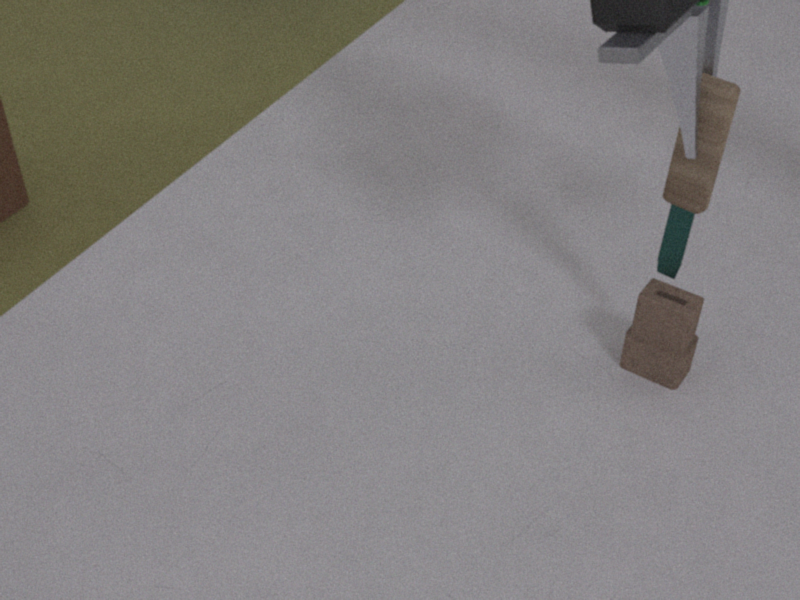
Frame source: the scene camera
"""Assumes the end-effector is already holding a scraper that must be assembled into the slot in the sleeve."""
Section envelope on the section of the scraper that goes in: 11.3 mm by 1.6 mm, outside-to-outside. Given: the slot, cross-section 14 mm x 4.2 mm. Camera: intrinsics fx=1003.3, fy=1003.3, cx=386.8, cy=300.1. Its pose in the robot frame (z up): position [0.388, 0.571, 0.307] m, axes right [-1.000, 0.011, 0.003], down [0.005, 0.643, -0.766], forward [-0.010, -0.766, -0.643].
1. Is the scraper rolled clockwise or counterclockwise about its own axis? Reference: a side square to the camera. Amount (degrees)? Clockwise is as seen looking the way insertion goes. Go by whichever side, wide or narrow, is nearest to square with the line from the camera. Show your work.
Across its lower end, its midline runs from (657, 271) to (674, 279)
Square to the camera, that would run from (656, 273) to (675, 277)
So it's rolled about 19° clockwise
Answer: Clockwise, 19°

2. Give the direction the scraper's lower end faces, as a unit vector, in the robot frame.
[0.04, 0.04, -1.00]

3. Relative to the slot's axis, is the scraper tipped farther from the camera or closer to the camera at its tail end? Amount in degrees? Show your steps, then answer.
If it were straight, the scraper would be seen about 53° from end-on
It's seen about 56° from end-on
Its tail end leans 56 - 53 = 3° farther from the camera, so its lower end points closer to the camera
Answer: Farther, 3°

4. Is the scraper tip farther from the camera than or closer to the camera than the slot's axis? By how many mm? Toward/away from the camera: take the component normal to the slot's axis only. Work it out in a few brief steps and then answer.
Lower end at (665, 275), slot at (671, 296)
Gap along the axis ≈ 1.3 mm
Pushed straight in, it lands at (665, 277)
Its miss has a component of 17.2 px farther from the camera
Scale that way ≈ 1.3 px/mm
Offset = 17.2 / 1.3 = 13.2 mm
Answer: Farther, 13.2 mm

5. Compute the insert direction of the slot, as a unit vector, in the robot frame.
[0.00, 0.00, -1.00]

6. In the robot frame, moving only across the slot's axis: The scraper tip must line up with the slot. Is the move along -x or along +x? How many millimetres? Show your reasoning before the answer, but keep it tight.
Move right ≈ 4.7 mm, along [-0.94, 0.35, 0.00]
Move farther from the camera ≈ -13.2 mm, along [-0.35, -0.94, 0.00]
x: 4.7 × -0.94 + -13.2 × -0.35 = 0.2 mm
Answer: +x, 0.2 mm

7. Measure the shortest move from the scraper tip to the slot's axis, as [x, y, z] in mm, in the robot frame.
[0.2, 14.0, 0.0]

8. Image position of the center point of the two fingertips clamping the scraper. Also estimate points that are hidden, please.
(698, 149)

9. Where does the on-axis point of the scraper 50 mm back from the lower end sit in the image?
(689, 184)
